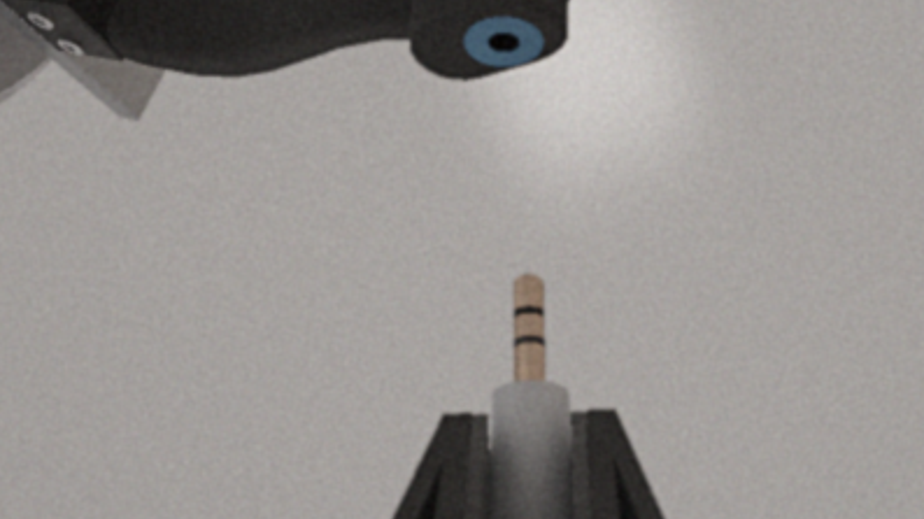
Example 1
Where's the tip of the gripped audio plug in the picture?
(528, 278)

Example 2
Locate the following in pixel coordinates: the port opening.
(503, 42)

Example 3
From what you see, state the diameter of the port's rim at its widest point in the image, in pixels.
33

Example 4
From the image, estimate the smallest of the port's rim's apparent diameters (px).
21

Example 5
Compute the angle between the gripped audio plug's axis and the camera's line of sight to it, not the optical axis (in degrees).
63

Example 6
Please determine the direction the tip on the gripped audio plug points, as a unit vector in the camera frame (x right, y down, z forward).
[-0.02, -0.86, 0.51]

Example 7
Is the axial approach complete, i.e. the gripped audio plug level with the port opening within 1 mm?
No

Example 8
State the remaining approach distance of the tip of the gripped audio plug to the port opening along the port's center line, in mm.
30 mm

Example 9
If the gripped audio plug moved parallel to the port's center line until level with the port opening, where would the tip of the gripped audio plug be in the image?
(529, 68)

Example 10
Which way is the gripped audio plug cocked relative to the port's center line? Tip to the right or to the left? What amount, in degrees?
1° left

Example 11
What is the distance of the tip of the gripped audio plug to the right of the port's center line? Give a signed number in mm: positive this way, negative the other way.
3

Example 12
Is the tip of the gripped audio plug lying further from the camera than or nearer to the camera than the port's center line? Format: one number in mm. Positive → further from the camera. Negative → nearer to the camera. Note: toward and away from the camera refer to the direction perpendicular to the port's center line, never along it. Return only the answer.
5

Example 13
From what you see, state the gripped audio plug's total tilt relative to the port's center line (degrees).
2
